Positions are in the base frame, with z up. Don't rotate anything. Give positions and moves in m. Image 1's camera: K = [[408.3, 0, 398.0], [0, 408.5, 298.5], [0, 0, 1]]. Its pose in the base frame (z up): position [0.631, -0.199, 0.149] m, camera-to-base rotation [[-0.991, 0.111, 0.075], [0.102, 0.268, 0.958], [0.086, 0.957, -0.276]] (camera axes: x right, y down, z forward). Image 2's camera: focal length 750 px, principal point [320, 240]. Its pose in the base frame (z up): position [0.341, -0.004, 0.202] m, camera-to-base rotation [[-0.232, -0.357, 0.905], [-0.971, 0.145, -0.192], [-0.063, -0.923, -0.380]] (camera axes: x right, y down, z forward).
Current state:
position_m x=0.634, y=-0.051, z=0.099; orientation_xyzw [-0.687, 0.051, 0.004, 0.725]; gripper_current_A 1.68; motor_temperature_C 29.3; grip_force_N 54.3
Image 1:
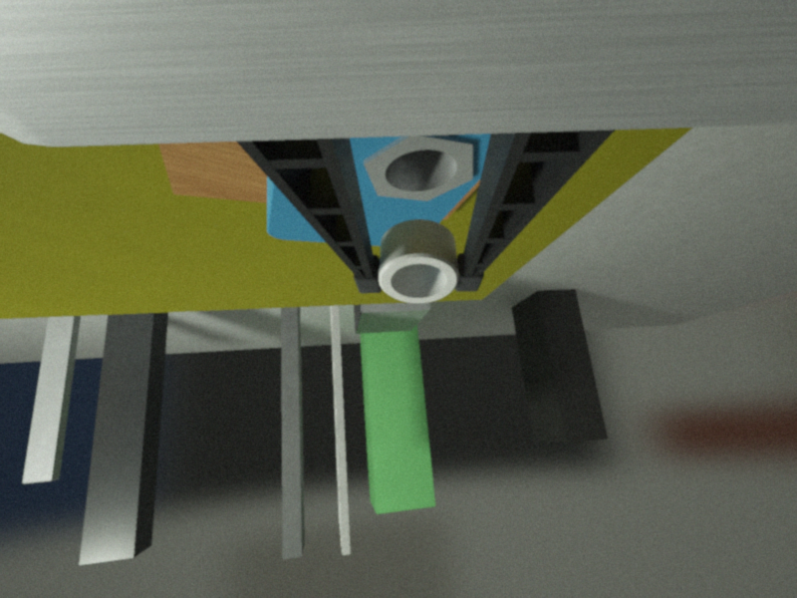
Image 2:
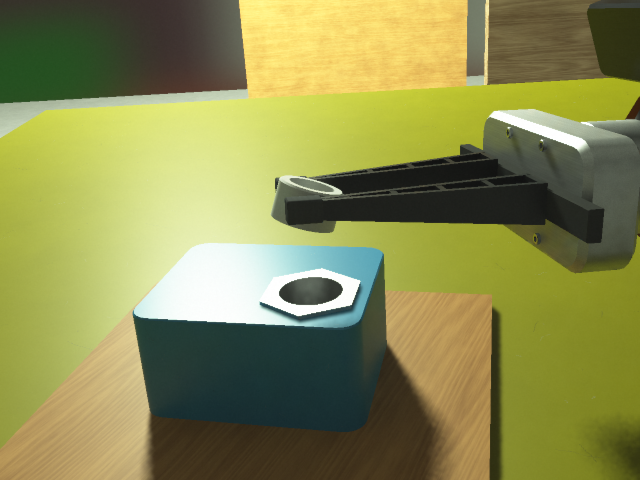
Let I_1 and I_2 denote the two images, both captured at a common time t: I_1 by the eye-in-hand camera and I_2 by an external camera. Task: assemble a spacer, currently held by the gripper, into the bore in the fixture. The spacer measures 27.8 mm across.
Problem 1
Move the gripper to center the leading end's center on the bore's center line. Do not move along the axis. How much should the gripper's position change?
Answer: x=-0.004, y=-0.001, z=0.000
